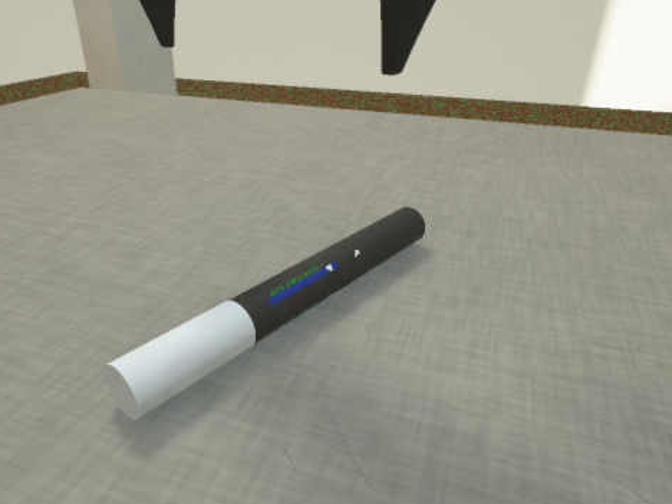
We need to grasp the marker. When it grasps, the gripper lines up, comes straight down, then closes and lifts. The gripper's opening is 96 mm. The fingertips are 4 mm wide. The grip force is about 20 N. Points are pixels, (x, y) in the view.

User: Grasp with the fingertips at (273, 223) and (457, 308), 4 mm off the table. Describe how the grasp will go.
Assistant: It's held firmly, and lifts cleanly.
